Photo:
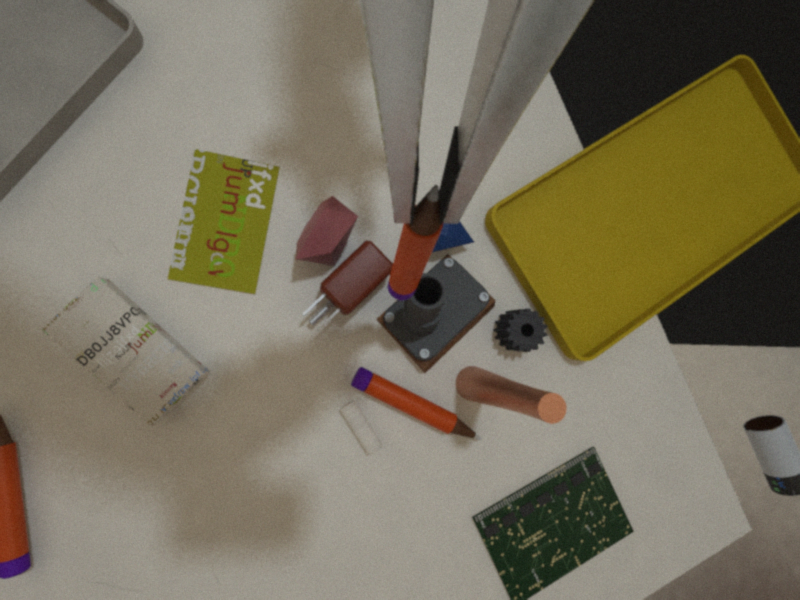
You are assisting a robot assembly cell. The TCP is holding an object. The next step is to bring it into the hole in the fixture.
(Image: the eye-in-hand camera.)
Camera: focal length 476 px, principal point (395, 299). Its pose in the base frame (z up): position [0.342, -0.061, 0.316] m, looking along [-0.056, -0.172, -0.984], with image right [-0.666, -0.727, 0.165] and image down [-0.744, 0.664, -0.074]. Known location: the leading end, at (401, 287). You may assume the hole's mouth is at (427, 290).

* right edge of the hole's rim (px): (442, 292)
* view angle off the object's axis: 21 degrees
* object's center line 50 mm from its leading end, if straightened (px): (402, 253)
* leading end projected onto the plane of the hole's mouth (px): (401, 290)

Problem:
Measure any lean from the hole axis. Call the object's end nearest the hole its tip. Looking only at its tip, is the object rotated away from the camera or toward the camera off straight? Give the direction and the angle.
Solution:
Toward the camera, 5°

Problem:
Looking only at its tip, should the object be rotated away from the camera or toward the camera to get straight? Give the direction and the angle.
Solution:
Away from the camera, 5°

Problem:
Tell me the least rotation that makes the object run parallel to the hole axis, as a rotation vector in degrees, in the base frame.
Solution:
[-7, 1, 2]

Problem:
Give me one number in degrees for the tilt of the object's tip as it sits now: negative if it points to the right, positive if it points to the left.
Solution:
+5°

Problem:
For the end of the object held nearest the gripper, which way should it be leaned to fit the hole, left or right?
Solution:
left

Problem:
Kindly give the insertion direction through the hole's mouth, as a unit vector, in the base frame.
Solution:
[-0.24, 0.00, -0.97]
